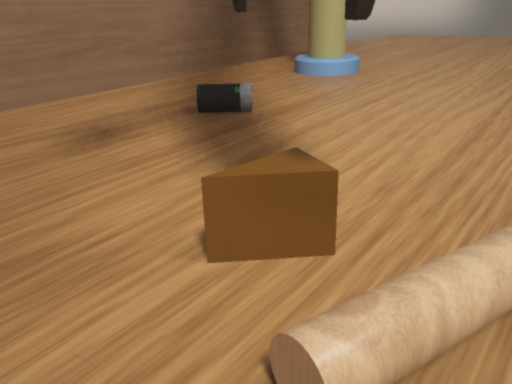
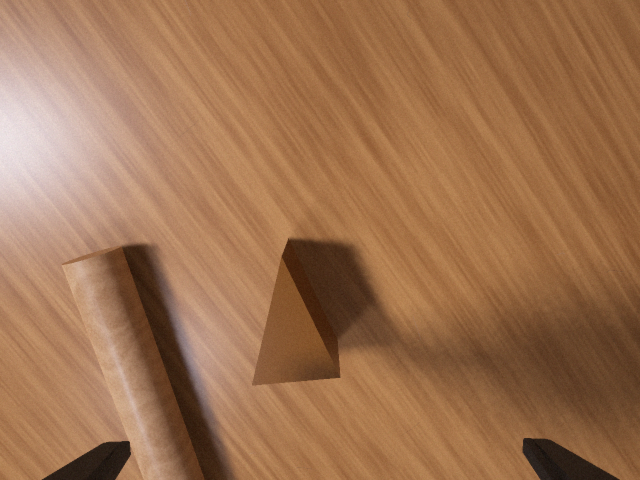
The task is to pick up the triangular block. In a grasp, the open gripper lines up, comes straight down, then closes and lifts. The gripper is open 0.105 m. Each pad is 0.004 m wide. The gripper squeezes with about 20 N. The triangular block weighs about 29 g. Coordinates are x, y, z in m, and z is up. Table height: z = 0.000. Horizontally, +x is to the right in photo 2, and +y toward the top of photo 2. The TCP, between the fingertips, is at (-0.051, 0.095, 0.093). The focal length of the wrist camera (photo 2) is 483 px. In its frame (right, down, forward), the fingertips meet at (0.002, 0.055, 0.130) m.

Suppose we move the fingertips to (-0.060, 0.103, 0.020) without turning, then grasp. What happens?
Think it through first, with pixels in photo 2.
Open fingertips: (176, 325) and (431, 323)
Their height above the table: 0.020 m
Way in: clear.
The fingers overlap it by 0.017 m from their tips.
Width at the pads: 0.023 m
Once gripped, the pads press on it about 20° from head-on.
Weight: about 29 g
Center of mass: (294, 323), 0.001 m horizontally from the middle of where it's gripped
The pads can hold that.
Answer: It's held firmly, and lifts cleanly.

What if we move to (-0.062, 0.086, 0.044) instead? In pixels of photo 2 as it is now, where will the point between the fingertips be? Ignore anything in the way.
(296, 390)

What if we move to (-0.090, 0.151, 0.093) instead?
(170, 243)
